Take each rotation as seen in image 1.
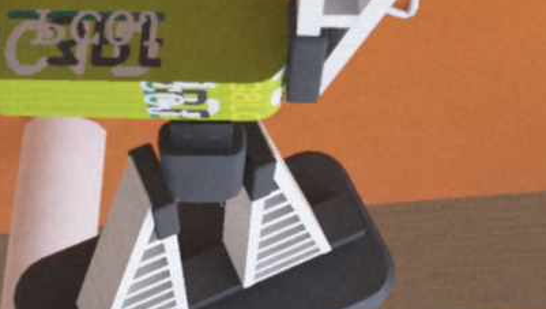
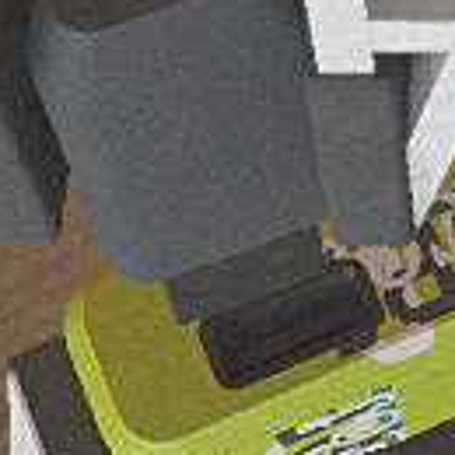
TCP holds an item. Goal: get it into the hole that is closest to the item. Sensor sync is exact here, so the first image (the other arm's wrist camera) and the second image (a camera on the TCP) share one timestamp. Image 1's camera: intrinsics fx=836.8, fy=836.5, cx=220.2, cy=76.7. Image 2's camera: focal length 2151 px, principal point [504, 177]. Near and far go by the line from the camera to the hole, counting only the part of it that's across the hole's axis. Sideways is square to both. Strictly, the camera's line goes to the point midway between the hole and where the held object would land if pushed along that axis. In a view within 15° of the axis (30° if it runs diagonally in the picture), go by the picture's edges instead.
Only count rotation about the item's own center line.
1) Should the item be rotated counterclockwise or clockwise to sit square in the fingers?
counterclockwise

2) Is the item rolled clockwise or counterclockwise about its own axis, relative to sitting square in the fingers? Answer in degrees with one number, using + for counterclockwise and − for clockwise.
-23.7
